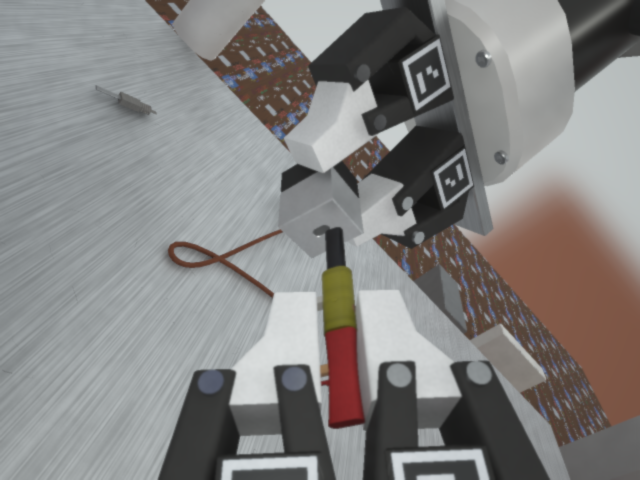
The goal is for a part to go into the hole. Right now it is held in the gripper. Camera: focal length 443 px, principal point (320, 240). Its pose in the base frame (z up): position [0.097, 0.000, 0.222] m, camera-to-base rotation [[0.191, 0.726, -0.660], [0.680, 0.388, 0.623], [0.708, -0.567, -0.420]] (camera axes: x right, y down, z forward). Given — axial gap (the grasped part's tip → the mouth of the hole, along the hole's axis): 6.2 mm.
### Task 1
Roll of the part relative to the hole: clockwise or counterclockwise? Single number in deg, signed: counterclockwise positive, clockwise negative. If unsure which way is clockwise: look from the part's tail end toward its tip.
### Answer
-10
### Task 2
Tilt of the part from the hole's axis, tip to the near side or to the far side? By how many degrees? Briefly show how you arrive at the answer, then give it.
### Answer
If it were straight, the part would be seen about 44° from end-on
It's seen about 47° from end-on
Its tail end leans 47 - 44 = 3° to the far side, so its tip points to the near side
Final answer: Near side, 3°
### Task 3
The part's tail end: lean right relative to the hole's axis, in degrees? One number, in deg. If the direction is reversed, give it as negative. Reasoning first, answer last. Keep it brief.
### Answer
Tip at (333, 231)
50 mm back along its center line: (345, 411)
If it were straight, that would be at (344, 407)
The difference has a component of 1.1 px right
At about 5.02 px/mm, that's 1.1 / 5.02 = 0.2 mm
Its tail end leans asin(0.2 / 50) = 0° that way
Final answer: 0
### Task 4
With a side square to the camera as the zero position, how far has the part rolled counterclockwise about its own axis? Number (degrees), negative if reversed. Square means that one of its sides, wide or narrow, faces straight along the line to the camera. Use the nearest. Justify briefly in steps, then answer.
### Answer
Across its tip, its midline runs from (325, 234) to (342, 228)
Square to the camera, that would run from (324, 232) to (343, 230)
So it's rolled about 20° counterclockwise
Final answer: +20
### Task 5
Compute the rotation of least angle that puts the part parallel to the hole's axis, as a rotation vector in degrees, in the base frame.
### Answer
[0, -1, -2]
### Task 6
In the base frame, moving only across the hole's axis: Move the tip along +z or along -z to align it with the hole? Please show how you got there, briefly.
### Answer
Move right ≈ -3.6 mm, along [0.17, 0.65, 0.74]
Move to the far side ≈ 5.6 mm, along [0.05, 0.75, -0.66]
z: -3.6 × 0.74 + 5.6 × -0.66 = -6.4 mm
Final answer: -z
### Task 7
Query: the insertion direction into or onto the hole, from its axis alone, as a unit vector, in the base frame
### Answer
[-0.98, 0.15, 0.09]
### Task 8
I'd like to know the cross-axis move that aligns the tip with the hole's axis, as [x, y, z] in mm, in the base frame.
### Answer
[-0.3, 1.8, -6.4]
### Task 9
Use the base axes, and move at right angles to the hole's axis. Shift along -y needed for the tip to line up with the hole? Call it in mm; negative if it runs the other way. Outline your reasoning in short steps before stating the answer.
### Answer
Move right ≈ -3.6 mm, along [0.17, 0.65, 0.74]
Move to the far side ≈ 5.6 mm, along [0.05, 0.75, -0.66]
y: -3.6 × 0.65 + 5.6 × 0.75 = 1.9 mm
Final answer: -1.9
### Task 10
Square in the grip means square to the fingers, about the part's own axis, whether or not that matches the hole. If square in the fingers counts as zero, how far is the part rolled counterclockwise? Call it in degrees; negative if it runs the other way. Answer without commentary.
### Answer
+26
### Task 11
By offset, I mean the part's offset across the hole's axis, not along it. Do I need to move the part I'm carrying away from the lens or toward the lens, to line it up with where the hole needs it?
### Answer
I need to move it away from the lens.
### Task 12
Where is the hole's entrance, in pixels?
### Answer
(321, 231)
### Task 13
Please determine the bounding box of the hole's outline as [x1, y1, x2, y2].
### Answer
[312, 225, 330, 236]
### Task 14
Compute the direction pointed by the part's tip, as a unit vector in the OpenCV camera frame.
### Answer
[-0.03, -0.74, 0.67]
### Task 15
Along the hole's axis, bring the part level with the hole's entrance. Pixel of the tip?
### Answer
(333, 216)
